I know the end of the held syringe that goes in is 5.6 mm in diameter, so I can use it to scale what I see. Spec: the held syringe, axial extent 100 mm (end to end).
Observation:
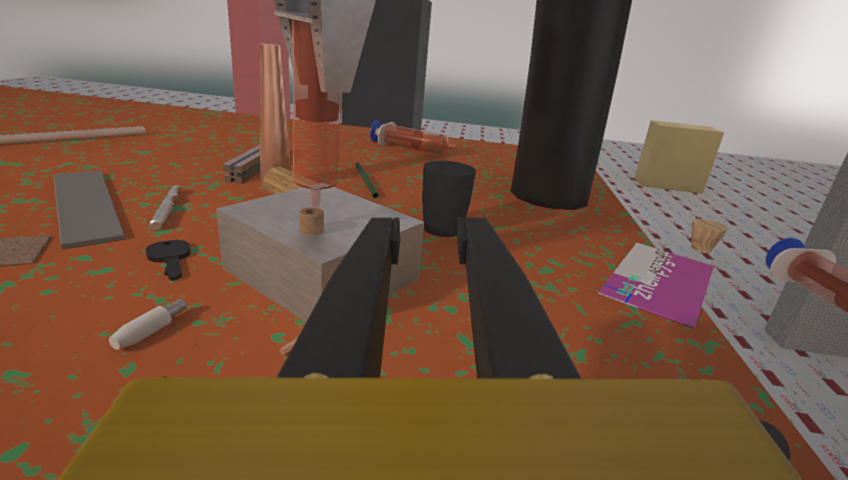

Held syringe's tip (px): (315, 205)
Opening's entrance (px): (311, 211)
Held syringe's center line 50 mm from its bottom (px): (317, 103)
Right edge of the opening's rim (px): (318, 211)
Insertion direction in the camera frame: [-0.09, 0.90, 0.42]
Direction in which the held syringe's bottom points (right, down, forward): [-0.12, 0.88, 0.46]
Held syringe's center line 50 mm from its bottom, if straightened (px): (314, 102)
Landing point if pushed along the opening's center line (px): (315, 205)
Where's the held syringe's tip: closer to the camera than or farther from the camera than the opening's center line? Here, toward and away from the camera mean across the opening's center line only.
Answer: Farther
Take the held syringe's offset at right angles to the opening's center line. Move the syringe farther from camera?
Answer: No
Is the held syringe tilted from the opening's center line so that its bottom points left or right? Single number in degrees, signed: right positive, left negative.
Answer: -1.5
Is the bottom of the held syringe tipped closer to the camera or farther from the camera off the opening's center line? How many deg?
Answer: Farther, 3.3°
